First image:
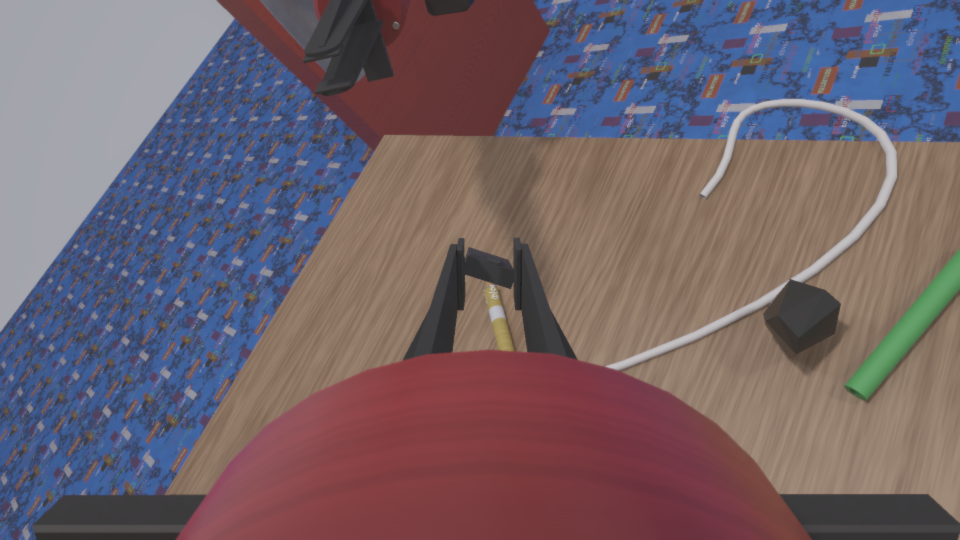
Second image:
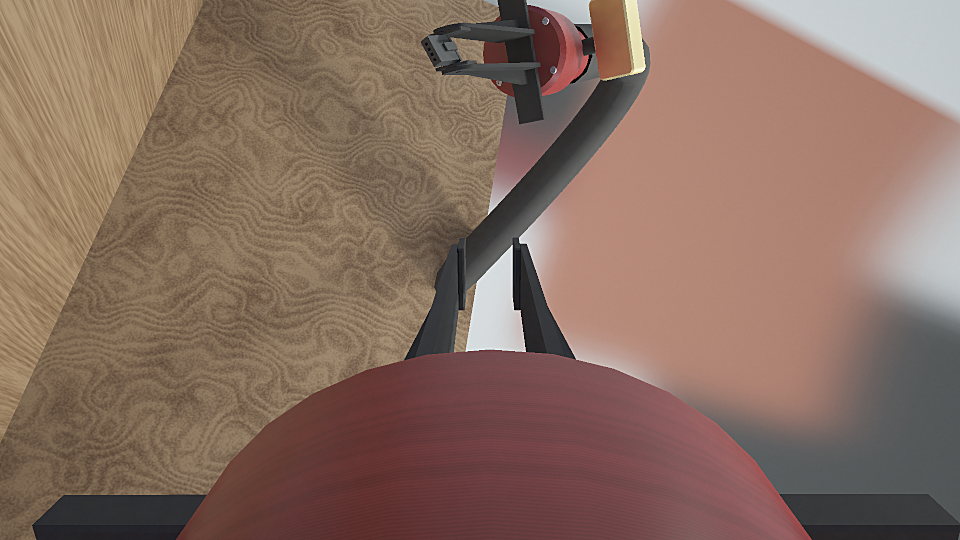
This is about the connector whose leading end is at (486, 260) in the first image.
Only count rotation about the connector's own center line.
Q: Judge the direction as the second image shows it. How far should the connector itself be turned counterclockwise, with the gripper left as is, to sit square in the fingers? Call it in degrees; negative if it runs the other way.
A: -19
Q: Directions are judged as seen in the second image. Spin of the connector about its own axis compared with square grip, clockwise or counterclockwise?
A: counterclockwise
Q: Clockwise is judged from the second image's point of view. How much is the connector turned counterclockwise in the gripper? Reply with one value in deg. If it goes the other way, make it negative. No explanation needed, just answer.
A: +19
